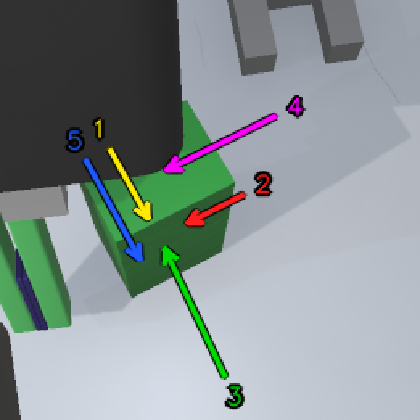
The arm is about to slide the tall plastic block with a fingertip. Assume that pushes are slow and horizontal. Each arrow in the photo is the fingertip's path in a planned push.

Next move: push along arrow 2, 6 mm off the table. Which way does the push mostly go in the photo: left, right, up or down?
left

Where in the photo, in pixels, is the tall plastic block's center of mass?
(156, 210)

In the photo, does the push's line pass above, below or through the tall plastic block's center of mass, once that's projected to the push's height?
Through it

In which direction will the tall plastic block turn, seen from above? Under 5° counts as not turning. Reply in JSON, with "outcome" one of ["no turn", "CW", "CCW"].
{"outcome": "no turn"}
